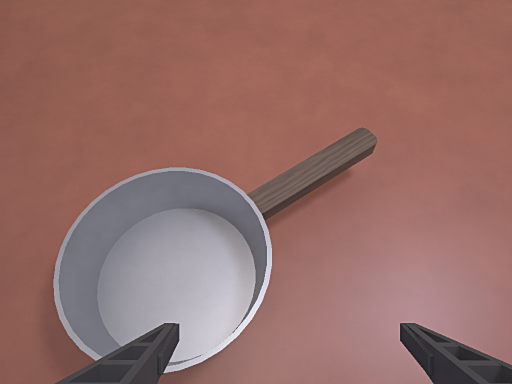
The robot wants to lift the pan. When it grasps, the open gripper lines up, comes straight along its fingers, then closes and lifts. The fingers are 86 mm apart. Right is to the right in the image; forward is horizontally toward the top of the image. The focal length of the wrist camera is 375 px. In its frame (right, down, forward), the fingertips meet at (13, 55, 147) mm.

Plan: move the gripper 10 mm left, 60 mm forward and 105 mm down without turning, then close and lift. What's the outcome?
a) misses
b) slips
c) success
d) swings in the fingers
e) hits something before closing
d
